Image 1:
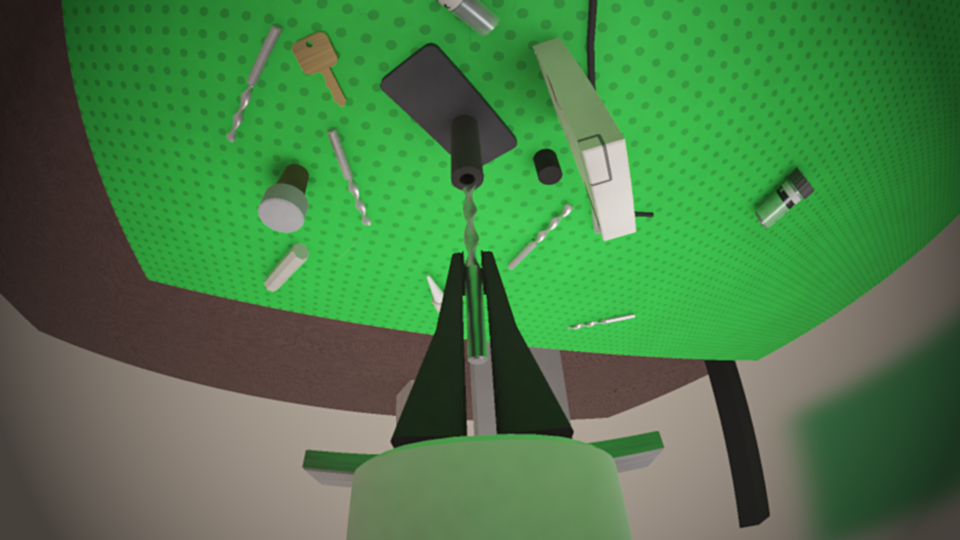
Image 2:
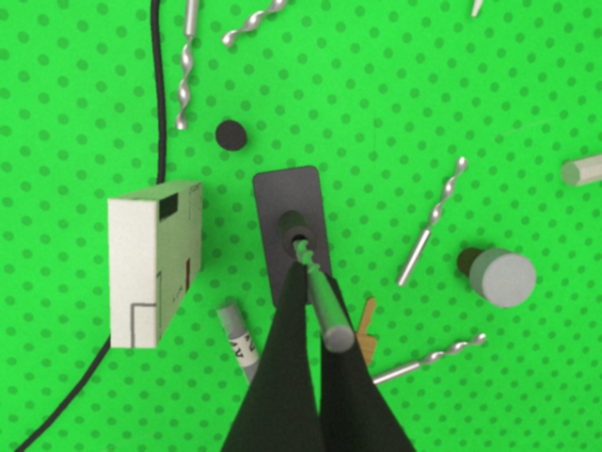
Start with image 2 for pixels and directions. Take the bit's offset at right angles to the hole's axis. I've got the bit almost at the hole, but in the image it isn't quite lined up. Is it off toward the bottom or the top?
top
